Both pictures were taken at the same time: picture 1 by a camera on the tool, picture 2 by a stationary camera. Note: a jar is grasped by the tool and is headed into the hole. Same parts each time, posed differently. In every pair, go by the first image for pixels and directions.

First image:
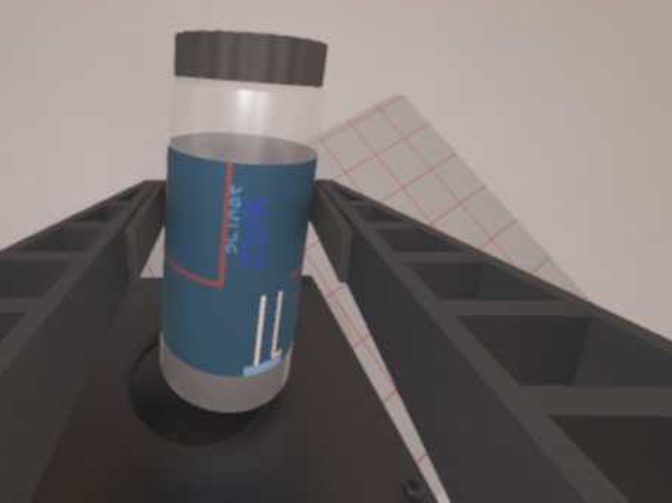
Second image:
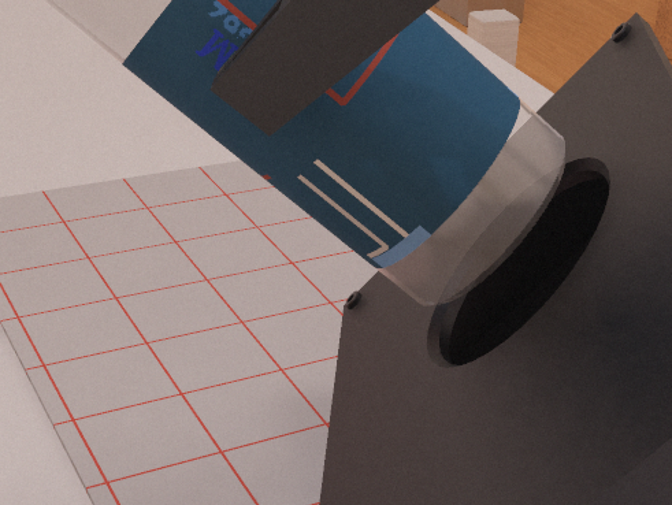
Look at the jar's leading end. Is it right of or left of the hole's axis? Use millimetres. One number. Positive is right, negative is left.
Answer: 9.1
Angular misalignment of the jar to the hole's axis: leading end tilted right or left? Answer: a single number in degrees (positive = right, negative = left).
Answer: -2
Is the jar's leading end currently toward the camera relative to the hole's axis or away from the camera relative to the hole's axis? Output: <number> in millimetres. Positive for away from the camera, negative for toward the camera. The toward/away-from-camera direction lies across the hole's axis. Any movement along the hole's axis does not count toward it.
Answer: 0.0
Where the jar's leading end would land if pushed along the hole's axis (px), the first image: x=224, y=369

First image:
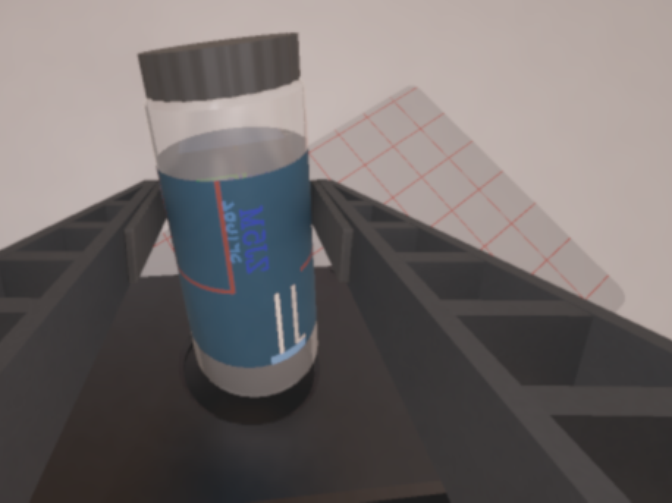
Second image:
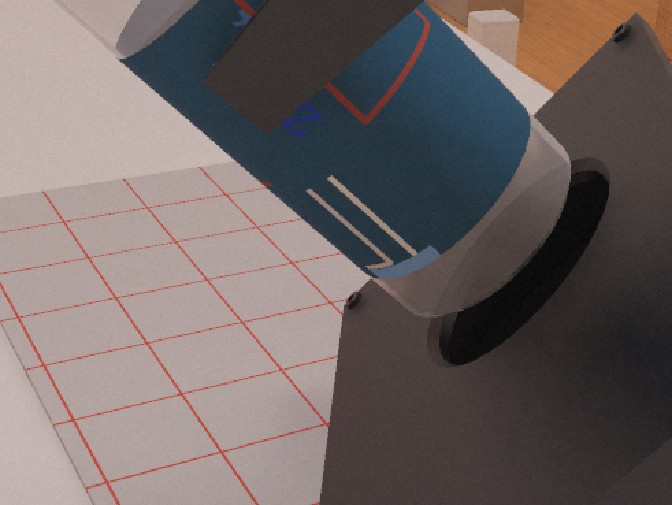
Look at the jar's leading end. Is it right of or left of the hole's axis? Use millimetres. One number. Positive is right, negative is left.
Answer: 2.9
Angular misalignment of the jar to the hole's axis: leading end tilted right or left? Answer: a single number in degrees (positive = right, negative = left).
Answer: 6
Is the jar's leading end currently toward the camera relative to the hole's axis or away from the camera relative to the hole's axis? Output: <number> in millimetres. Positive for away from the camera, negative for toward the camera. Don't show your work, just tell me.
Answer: 0.3
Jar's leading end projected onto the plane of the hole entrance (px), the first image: x=255, y=357

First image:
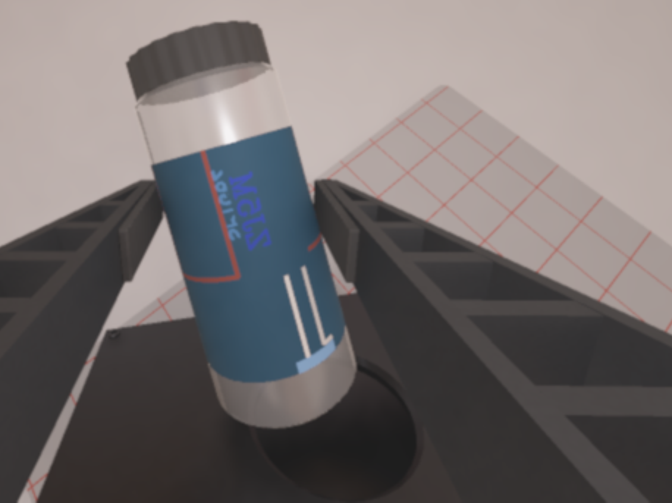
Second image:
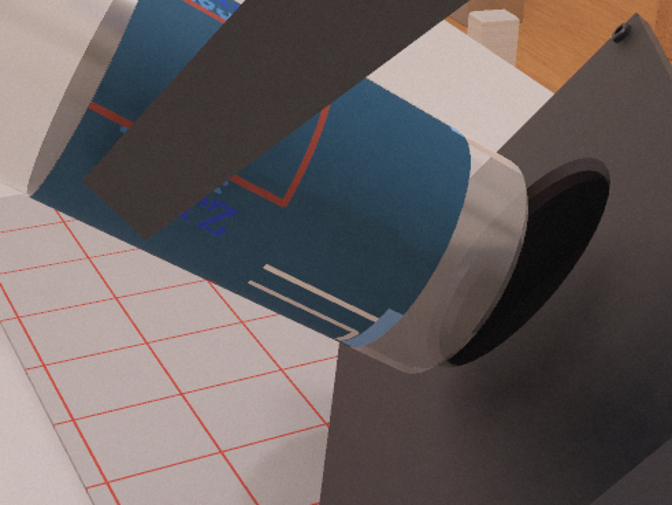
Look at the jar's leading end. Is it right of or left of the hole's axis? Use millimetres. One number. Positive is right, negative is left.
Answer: -14.2
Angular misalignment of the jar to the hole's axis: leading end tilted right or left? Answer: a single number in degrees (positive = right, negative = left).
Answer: 10
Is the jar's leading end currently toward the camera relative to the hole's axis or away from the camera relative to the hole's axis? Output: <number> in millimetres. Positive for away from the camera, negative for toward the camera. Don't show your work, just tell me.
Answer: 1.2
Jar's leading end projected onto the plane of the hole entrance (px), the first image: x=288, y=403

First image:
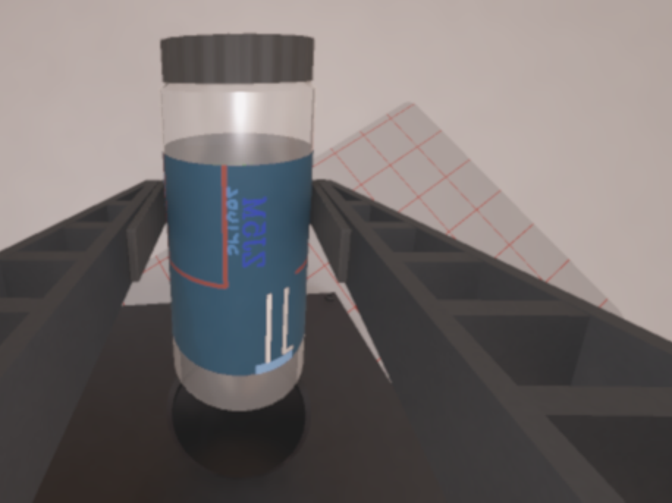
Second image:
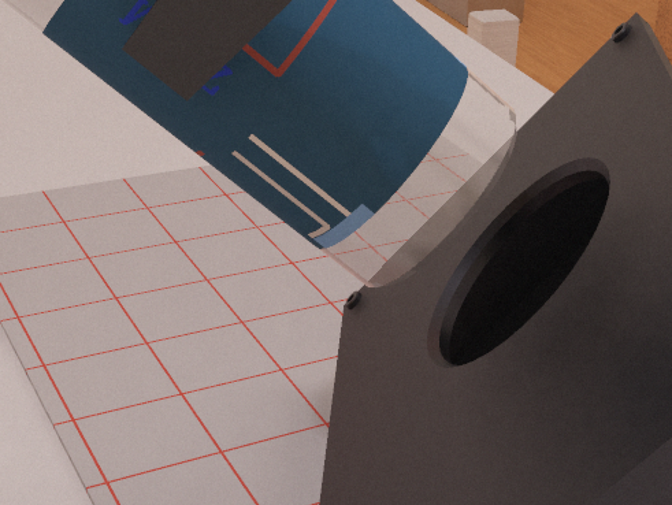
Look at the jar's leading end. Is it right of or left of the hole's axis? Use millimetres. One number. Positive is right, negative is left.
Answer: 0.0
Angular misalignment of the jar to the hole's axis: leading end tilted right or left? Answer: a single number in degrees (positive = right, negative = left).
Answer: 0
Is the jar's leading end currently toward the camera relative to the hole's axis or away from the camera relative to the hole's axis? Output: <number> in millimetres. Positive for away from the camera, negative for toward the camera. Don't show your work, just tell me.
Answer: 0.0
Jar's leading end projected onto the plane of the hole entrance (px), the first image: x=238, y=399
